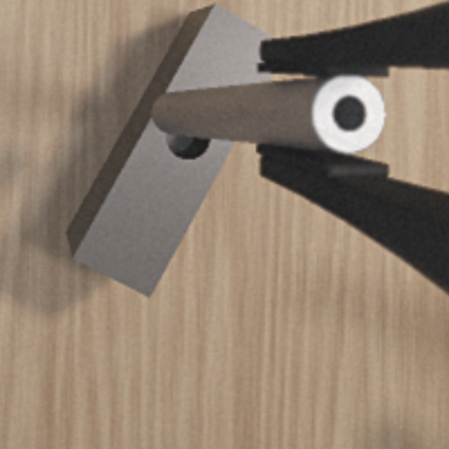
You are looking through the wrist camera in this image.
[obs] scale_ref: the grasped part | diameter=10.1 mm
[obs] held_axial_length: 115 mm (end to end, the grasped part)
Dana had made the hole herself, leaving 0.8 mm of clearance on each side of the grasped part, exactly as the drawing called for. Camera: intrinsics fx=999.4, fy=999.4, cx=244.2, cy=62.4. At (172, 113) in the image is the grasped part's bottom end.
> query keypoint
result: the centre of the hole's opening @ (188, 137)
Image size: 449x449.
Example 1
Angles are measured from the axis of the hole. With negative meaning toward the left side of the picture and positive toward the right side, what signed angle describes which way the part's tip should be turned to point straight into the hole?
+3°
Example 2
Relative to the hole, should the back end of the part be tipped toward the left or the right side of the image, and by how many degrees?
Toward the left side, 3 degrees
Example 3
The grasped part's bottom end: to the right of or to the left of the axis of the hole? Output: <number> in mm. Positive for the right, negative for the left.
-7.4
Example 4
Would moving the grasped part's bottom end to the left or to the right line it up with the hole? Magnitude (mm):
7.4 mm right
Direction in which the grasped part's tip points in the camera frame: [-0.26, 0.05, 0.96]
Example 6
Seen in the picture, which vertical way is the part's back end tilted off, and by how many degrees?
Up, 2°
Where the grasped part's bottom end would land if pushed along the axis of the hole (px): (160, 109)
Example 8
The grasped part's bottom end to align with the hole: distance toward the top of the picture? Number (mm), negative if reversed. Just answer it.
-7.2
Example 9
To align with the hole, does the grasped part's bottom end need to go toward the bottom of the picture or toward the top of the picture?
Down
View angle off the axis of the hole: 10 deg
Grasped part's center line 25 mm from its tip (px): (195, 113)
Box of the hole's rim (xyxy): [166, 114, 210, 159]
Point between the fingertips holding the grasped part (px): (281, 107)
